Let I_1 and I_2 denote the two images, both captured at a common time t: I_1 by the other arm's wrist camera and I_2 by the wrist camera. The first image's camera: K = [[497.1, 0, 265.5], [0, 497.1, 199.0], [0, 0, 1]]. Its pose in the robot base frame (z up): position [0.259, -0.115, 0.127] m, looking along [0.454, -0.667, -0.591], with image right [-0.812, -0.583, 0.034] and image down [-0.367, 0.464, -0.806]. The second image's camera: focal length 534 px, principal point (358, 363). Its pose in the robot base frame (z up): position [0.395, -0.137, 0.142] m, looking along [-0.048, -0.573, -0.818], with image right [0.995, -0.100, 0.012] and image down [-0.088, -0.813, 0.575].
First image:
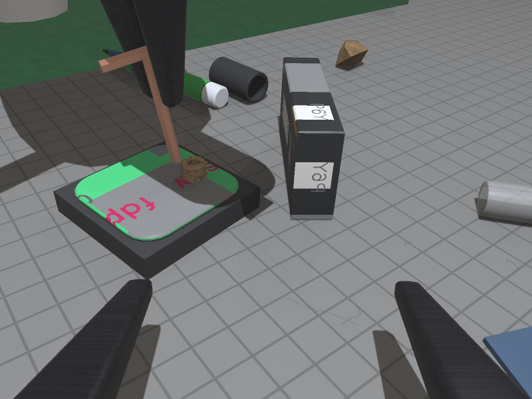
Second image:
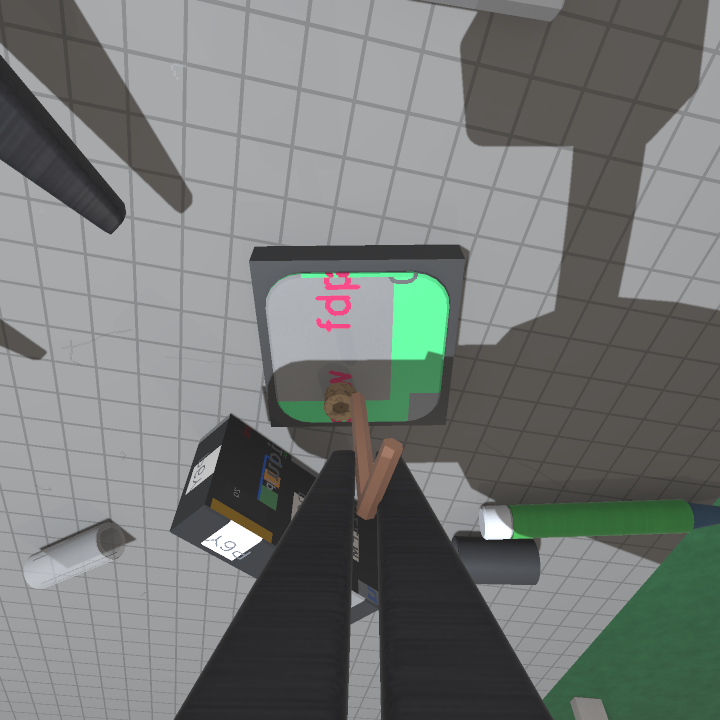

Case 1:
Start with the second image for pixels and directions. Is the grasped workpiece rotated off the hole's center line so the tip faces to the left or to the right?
Left

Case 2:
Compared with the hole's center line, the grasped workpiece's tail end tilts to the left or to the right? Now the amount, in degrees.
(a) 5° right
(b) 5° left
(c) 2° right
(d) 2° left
c

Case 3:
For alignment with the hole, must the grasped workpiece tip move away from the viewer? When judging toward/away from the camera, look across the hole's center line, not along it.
Yes

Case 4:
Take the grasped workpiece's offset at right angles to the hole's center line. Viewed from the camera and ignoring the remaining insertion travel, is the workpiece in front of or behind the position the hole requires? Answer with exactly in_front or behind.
in_front

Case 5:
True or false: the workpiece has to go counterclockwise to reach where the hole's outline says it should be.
True.

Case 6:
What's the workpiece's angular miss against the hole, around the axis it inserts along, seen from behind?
19 degrees clockwise

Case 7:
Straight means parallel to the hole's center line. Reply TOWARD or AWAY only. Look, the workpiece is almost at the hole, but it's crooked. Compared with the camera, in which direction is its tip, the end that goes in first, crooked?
AWAY

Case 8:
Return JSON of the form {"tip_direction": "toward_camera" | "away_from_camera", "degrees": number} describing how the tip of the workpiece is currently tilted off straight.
{"tip_direction": "away_from_camera", "degrees": 9}

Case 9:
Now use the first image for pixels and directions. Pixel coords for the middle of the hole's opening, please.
(193, 162)

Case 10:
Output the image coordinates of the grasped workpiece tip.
(176, 160)

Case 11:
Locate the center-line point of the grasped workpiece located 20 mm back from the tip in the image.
(165, 118)

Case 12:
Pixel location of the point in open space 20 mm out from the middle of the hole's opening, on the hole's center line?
(190, 117)

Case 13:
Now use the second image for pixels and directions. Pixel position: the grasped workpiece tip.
(357, 398)

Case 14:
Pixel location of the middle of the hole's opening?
(340, 408)

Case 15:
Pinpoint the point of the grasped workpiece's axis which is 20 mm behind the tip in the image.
(361, 435)

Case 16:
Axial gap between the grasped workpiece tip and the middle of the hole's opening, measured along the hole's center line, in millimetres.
0.5 mm

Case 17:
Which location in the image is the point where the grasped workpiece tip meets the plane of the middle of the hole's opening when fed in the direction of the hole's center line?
(357, 397)

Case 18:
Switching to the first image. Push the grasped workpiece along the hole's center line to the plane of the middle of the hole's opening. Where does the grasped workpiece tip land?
(176, 161)

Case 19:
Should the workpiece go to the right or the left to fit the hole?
It should go to the right.

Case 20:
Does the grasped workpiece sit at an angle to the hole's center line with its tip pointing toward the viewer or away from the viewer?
Away

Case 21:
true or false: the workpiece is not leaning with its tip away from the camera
false
